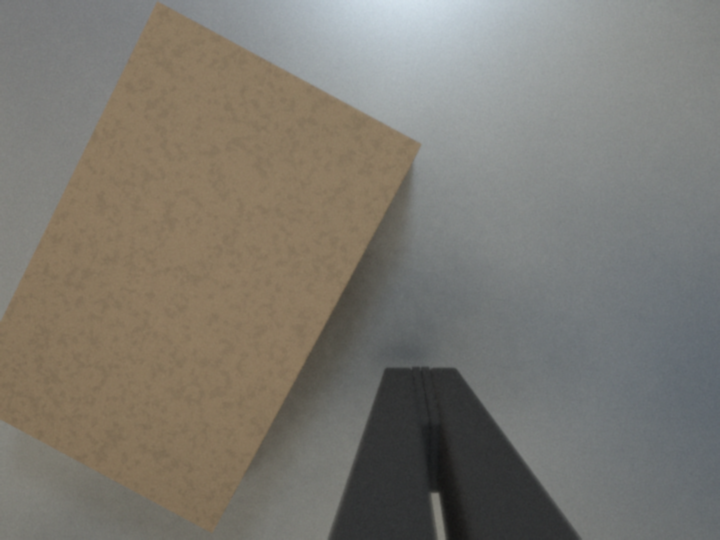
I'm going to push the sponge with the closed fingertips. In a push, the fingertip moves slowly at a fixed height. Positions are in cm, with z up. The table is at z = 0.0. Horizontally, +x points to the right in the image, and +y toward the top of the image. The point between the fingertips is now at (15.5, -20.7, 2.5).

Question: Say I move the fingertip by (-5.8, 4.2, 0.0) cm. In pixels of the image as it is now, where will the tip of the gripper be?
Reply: (183, 226)

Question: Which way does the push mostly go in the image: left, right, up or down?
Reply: left

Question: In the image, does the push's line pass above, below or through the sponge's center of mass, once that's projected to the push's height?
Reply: Above it

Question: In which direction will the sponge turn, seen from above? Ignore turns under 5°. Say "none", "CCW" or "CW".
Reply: CCW

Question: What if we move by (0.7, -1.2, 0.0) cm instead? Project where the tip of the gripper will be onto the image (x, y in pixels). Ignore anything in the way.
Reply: (448, 443)
